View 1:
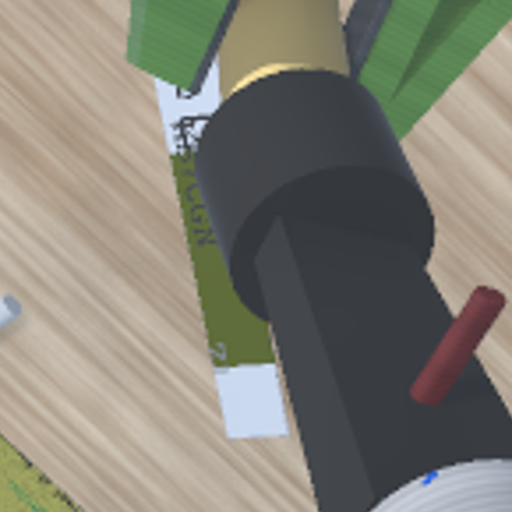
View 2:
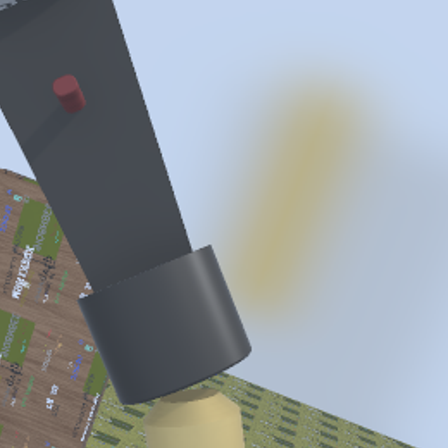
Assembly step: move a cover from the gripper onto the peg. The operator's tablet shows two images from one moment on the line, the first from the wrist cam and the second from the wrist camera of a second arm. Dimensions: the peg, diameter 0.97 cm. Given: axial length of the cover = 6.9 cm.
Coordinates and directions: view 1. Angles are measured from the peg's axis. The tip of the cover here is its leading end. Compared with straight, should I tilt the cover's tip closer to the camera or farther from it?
Farther from the camera.
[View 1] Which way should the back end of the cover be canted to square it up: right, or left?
It should be canted left.
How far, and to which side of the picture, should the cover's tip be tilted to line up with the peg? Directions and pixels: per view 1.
11.2° to the right
